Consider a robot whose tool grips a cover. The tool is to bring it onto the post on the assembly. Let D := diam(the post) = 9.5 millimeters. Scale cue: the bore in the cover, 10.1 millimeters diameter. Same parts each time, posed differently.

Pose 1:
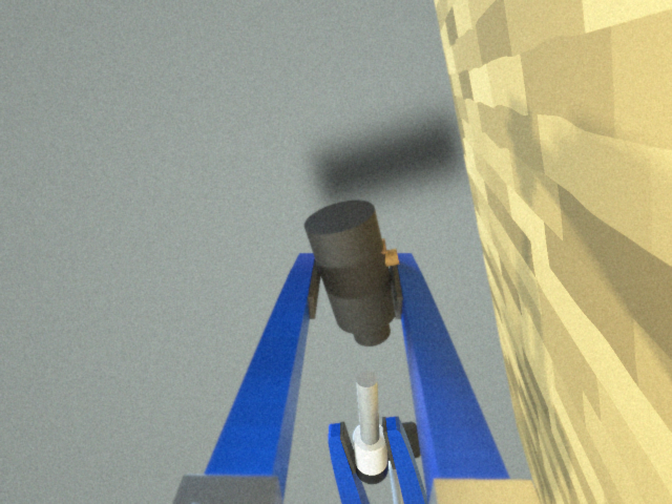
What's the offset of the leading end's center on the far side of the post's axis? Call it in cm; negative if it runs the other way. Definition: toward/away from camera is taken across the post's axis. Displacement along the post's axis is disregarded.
0.13

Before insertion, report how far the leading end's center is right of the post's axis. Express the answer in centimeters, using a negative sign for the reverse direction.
0.34

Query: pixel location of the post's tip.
(366, 378)

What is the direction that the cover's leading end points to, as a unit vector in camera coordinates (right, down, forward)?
[0.25, 0.83, 0.50]

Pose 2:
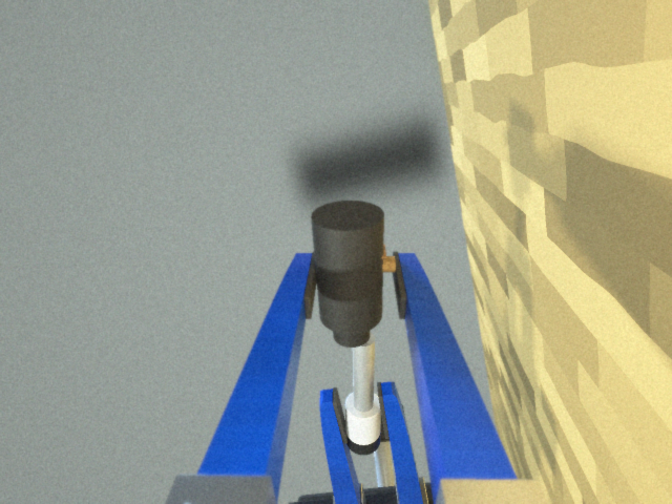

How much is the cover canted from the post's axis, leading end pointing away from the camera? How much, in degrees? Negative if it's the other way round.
0

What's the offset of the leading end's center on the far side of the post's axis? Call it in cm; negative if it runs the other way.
-0.05

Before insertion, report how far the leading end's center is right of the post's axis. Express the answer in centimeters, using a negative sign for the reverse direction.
-0.50

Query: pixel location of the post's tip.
(363, 338)

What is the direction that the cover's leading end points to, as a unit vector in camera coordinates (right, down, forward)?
[0.04, 0.86, 0.51]

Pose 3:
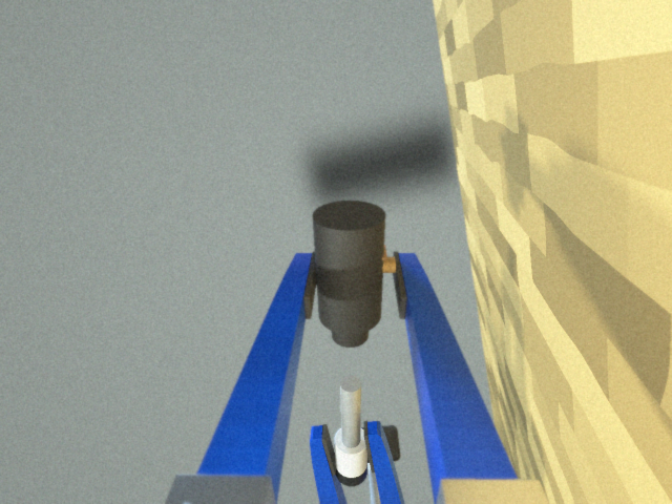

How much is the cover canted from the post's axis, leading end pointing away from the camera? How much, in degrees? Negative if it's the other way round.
0

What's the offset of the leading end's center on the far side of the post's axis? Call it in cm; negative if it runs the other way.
0.00

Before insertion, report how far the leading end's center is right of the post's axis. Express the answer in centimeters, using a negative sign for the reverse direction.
0.00

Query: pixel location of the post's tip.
(350, 383)

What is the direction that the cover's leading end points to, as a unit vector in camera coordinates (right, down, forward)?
[0.01, 0.86, 0.51]

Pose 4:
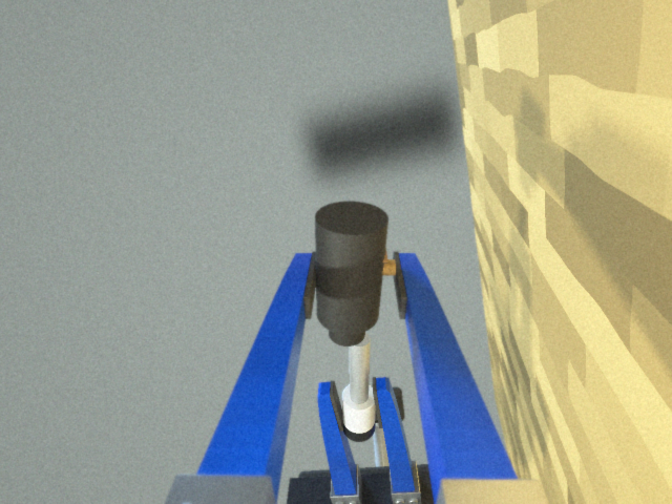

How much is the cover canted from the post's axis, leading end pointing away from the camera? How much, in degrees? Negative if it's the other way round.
-1

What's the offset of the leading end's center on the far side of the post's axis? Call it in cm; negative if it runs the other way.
-0.51

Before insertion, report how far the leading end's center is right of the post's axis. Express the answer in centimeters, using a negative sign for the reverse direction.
-0.55

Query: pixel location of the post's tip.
(359, 338)

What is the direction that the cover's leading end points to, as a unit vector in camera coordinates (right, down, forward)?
[-0.03, 0.83, 0.55]

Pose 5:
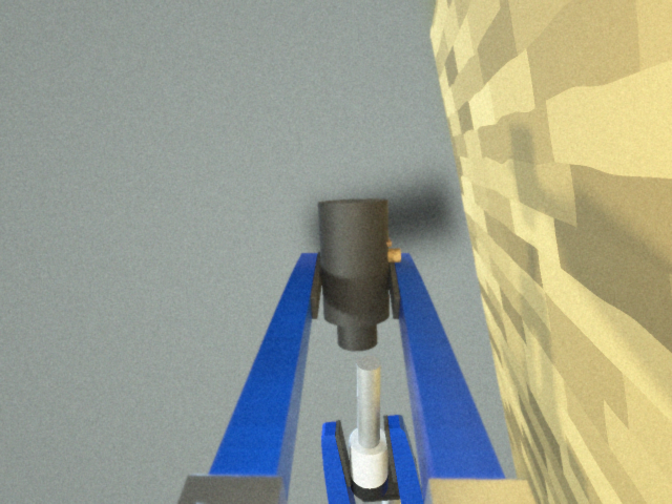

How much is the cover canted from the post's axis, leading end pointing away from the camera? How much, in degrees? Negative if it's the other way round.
-11

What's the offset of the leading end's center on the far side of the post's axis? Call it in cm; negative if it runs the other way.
-0.02

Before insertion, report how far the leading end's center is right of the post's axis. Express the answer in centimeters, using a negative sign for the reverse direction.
-0.43

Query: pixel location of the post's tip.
(368, 362)

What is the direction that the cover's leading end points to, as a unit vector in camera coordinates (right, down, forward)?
[0.04, 0.98, 0.21]

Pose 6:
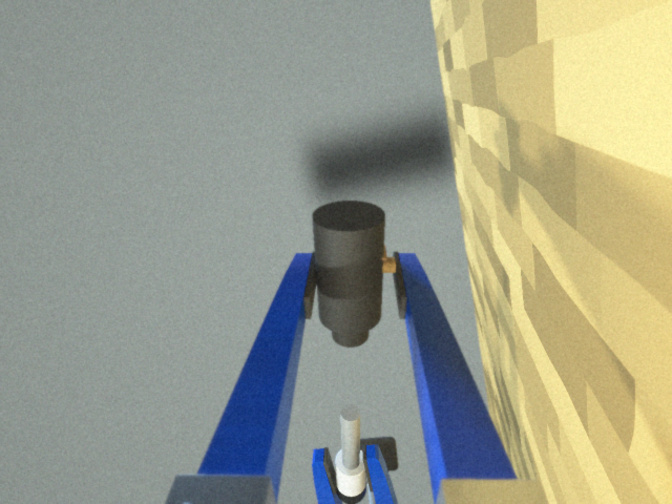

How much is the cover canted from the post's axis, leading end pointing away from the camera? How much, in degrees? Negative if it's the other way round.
0

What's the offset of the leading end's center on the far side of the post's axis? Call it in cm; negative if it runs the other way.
-0.01

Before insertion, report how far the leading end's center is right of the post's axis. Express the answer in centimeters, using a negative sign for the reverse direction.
0.03

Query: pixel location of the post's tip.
(350, 412)

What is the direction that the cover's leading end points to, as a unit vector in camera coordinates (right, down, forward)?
[0.02, 0.85, 0.52]

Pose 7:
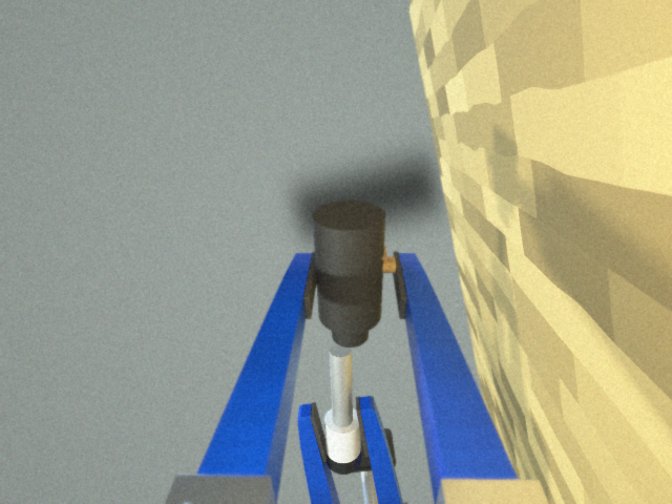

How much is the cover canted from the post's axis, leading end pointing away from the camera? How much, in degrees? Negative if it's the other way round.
5

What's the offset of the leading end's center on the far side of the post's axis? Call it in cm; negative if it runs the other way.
-0.01

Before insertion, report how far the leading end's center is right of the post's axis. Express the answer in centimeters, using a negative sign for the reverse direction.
0.42

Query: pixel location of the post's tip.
(340, 349)

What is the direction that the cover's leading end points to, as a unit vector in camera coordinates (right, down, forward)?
[0.01, 0.86, 0.51]

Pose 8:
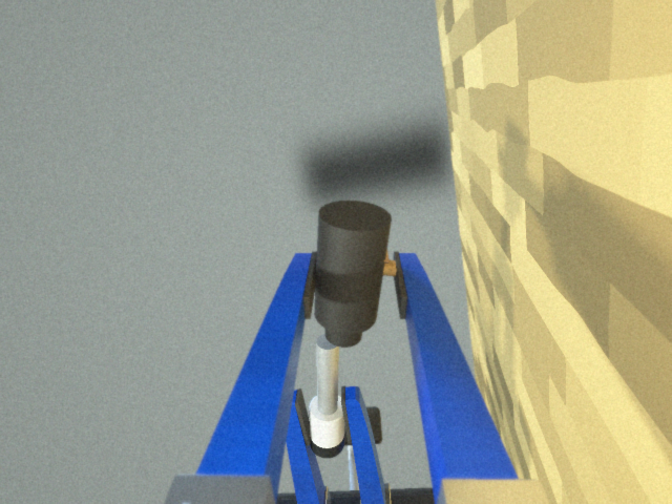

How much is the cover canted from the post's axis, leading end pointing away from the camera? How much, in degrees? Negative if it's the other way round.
0

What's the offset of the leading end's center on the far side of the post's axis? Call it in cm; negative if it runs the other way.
0.12

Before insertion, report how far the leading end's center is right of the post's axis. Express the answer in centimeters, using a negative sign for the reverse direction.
0.64

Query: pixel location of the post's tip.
(327, 341)

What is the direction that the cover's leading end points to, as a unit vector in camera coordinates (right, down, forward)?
[-0.07, 0.85, 0.52]
